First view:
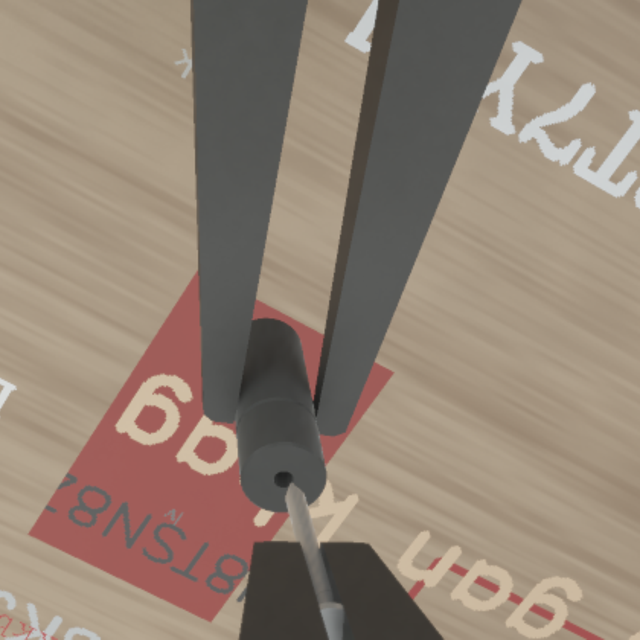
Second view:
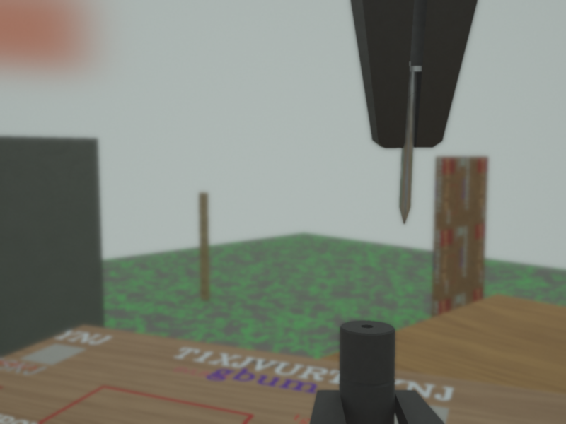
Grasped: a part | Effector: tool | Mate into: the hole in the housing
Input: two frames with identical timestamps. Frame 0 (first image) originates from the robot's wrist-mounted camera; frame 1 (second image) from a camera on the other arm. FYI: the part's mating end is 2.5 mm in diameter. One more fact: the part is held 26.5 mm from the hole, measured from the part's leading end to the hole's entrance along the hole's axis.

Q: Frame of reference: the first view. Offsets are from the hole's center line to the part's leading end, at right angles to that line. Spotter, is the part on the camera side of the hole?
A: Yes

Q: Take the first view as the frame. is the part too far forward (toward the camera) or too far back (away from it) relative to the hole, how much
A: too far forward, 19.3 mm

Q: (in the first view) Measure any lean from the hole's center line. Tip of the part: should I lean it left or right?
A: Right.

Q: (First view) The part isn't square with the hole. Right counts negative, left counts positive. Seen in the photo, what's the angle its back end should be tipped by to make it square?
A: 3.1°

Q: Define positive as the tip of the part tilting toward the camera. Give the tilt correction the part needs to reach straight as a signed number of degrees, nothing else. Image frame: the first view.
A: 9.1
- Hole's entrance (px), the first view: (283, 479)
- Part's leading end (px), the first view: (291, 483)
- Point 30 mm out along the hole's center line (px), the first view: (303, 618)
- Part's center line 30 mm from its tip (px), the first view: (327, 620)
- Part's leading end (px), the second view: (404, 224)
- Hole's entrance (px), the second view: (367, 326)
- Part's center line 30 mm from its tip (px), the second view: (410, 77)
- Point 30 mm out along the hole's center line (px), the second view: (368, 204)
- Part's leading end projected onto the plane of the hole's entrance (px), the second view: (402, 349)
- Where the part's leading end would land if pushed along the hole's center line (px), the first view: (275, 374)

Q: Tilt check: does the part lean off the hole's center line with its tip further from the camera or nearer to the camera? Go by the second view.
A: Further

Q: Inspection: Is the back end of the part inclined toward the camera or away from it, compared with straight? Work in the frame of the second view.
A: The back end is inclined 9.5° toward the camera.
